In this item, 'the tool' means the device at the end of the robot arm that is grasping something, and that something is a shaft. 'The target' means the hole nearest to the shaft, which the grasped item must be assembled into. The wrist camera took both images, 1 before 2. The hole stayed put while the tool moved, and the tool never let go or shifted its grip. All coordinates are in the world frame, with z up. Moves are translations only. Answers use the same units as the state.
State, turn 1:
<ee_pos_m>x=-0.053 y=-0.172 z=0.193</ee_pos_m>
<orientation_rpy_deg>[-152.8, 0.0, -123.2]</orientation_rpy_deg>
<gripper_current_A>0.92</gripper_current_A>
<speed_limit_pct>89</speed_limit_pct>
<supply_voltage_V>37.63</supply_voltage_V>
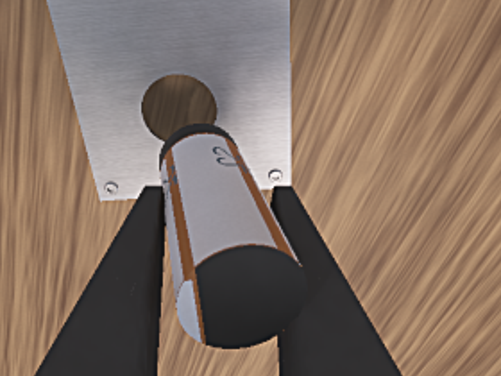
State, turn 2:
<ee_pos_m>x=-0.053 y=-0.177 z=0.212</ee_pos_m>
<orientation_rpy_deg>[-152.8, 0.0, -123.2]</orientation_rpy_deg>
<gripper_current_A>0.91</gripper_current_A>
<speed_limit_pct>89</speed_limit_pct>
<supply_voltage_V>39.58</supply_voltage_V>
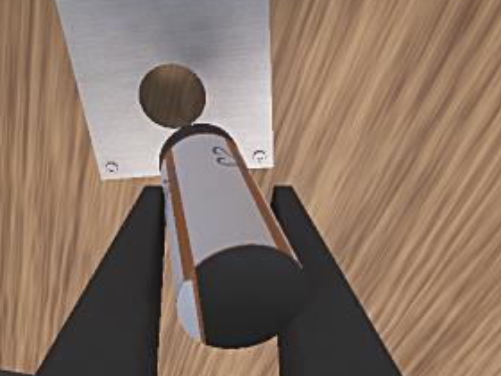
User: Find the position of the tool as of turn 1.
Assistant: x=-0.053 y=-0.172 z=0.193
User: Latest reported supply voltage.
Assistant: 39.58 V
